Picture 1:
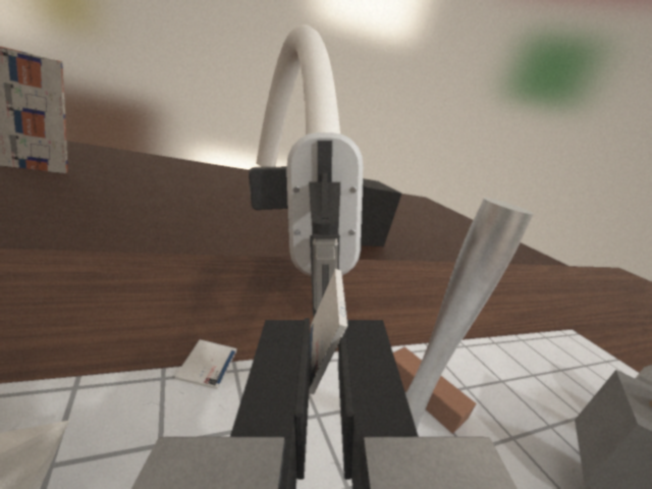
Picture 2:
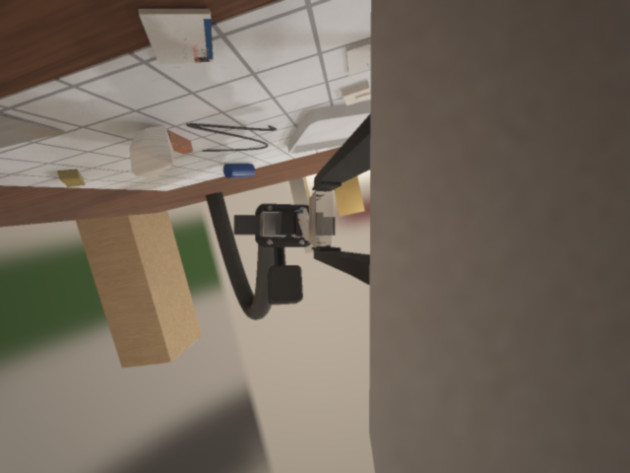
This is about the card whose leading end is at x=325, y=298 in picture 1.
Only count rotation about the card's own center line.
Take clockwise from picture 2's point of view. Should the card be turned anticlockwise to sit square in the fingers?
no

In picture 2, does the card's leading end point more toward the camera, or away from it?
toward

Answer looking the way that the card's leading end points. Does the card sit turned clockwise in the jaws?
yes
